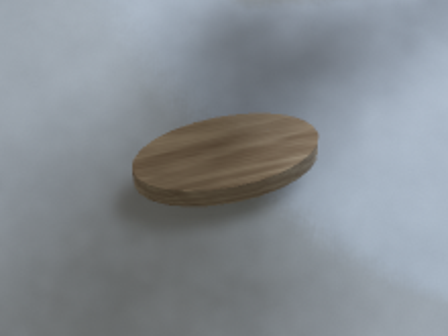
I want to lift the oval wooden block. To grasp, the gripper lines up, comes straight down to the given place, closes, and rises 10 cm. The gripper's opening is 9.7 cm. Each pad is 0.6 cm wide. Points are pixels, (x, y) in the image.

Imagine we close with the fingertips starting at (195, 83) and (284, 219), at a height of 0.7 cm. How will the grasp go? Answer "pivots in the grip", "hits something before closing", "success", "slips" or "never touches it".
success
